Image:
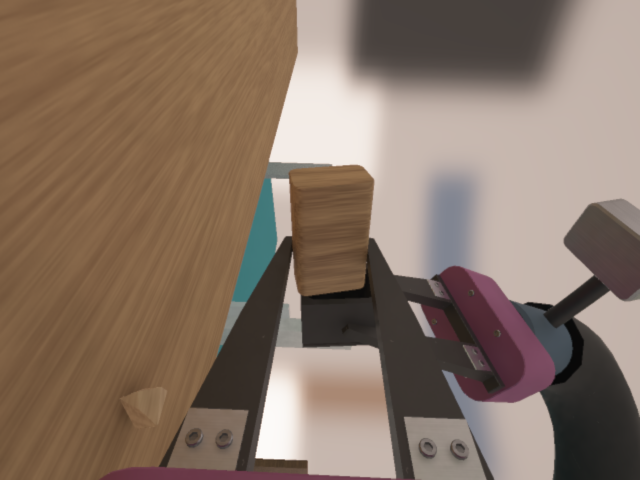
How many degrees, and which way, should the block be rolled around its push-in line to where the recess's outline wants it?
9° clockwise.

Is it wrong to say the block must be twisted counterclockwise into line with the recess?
Yes

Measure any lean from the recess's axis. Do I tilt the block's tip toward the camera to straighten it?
No.

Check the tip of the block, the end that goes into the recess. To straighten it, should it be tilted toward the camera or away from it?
Away from it

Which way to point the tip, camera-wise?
Away from the camera.

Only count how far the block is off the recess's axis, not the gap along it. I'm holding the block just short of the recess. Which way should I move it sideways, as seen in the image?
Right.

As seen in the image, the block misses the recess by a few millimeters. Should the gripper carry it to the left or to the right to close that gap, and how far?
To the right, 6.2 mm

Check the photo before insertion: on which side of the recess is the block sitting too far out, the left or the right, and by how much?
The left, 6.2 mm

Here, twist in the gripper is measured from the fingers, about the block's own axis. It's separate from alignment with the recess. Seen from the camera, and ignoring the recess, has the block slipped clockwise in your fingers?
No

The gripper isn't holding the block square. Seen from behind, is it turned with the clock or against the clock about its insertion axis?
It's turned against the clock.
